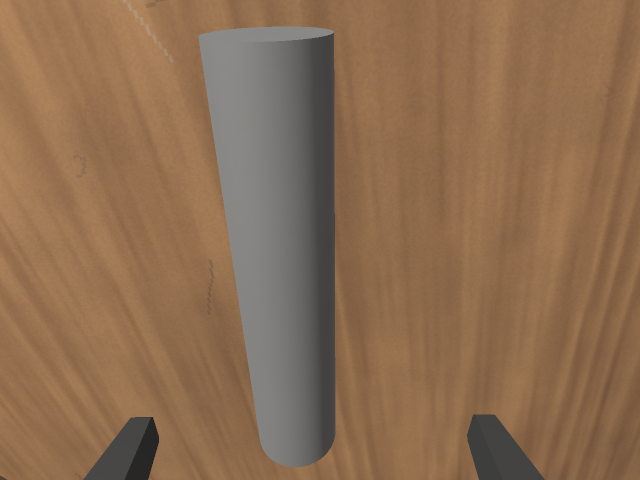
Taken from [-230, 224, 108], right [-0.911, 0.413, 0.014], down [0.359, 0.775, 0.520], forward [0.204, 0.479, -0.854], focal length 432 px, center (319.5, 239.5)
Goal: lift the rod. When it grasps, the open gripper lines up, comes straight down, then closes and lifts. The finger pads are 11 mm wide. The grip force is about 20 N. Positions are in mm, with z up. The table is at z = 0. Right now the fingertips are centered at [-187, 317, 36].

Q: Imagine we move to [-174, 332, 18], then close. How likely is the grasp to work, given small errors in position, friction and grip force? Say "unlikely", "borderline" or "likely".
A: borderline
